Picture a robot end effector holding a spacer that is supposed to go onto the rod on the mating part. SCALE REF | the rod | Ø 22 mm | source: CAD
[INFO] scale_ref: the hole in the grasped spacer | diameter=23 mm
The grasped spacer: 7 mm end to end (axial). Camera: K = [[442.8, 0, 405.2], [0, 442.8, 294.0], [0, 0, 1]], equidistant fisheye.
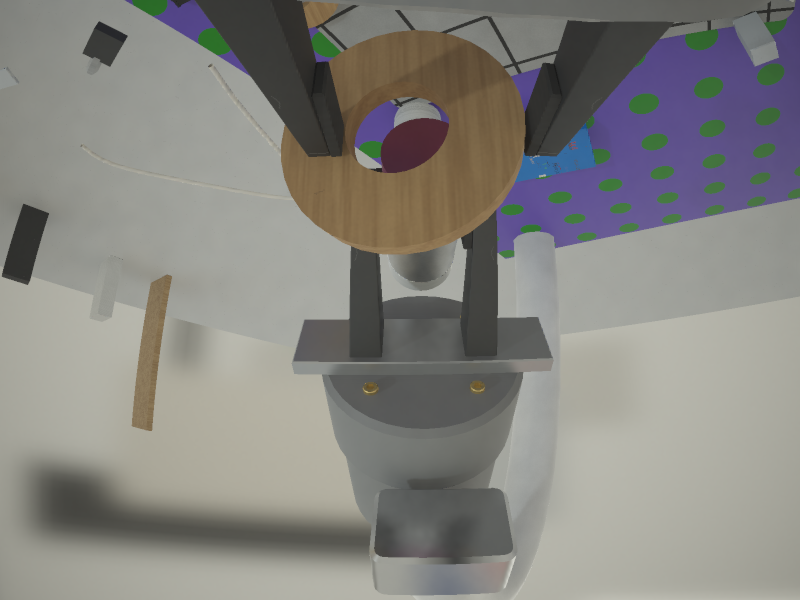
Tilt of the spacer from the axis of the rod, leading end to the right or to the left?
right
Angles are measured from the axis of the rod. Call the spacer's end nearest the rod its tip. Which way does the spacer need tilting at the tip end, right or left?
Left
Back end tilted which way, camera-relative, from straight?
Toward the camera.
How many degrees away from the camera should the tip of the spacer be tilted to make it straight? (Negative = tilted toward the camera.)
-9°
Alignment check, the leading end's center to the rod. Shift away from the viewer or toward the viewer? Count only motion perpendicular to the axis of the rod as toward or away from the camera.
away
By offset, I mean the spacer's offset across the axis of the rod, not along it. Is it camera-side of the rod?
Yes.
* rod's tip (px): (425, 152)
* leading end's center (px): (402, 138)
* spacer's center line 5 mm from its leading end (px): (397, 128)
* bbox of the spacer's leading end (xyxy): [293, 46, 524, 254]
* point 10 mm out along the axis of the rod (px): (426, 126)
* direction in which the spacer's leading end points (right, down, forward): [0.22, 0.14, 0.97]
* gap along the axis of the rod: 7 mm
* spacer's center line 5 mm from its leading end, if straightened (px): (402, 125)
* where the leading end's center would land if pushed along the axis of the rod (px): (403, 156)
